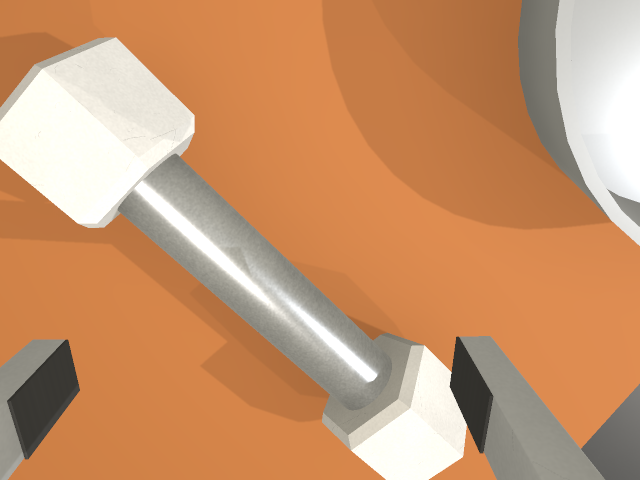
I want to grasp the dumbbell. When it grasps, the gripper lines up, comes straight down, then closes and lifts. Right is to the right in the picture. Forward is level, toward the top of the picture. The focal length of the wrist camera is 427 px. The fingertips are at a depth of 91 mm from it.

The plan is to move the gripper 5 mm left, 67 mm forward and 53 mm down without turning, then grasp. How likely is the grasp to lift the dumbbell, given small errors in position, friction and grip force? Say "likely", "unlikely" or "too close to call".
unlikely

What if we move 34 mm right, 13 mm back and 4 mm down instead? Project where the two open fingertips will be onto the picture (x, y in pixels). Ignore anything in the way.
[244, 399] and [587, 396]

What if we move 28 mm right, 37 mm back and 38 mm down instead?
[245, 386] and [490, 384]
